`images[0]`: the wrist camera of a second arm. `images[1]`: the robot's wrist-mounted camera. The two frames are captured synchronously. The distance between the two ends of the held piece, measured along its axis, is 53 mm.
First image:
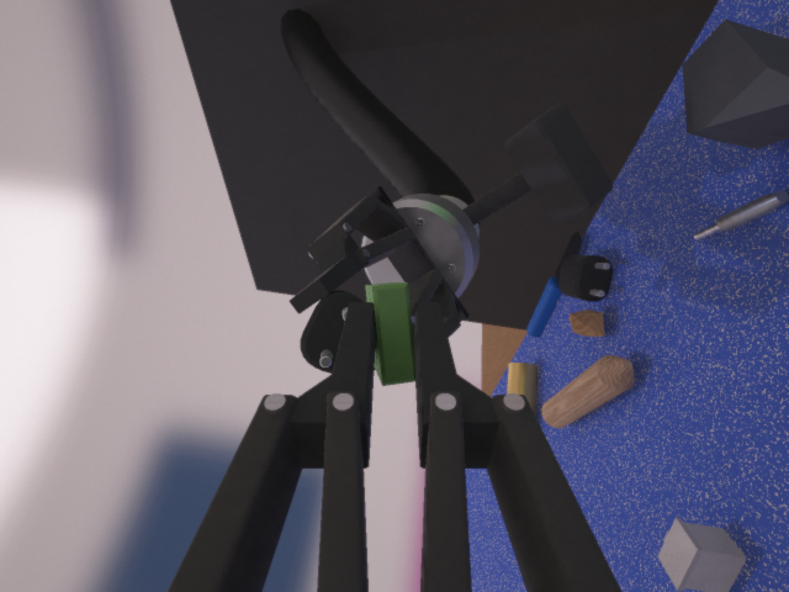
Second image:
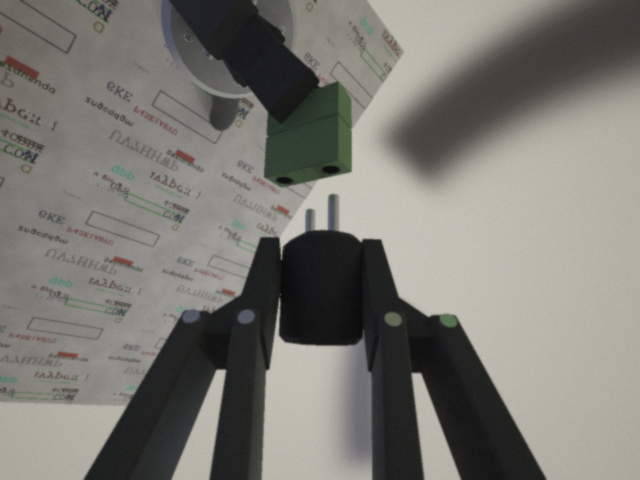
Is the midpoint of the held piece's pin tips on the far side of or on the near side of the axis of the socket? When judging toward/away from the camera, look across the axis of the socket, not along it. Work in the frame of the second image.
Far side
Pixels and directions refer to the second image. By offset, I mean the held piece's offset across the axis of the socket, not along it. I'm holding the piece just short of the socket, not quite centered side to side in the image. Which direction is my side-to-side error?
Rightward.
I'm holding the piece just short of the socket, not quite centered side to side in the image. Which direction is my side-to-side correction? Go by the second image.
Leftward.
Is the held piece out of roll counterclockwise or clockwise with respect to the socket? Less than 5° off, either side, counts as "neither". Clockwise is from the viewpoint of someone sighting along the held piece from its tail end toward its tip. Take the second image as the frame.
Counterclockwise
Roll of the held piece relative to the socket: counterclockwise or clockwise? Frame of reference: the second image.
Counterclockwise
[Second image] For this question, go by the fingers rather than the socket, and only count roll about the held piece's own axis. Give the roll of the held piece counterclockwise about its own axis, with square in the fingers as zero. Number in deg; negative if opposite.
-28
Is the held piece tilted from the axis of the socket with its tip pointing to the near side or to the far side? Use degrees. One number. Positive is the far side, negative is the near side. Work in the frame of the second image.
0
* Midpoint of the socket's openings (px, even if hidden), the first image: (384, 324)
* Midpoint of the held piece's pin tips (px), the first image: (337, 338)
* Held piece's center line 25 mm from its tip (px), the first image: (336, 330)
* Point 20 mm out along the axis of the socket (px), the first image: (378, 318)
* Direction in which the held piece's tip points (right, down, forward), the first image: [0.14, 0.04, -0.99]
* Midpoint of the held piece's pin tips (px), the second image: (321, 203)
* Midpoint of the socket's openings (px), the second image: (306, 175)
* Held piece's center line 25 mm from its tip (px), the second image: (320, 265)
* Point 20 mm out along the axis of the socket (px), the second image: (305, 230)
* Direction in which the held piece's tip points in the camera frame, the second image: [0.02, -0.97, 0.25]
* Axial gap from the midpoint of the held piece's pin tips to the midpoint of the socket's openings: 3.7 mm
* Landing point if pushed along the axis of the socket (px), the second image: (321, 194)
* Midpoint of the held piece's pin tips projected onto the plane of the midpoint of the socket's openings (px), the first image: (337, 340)
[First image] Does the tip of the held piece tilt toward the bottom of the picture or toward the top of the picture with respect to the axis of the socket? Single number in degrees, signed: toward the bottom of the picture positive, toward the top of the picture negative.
0
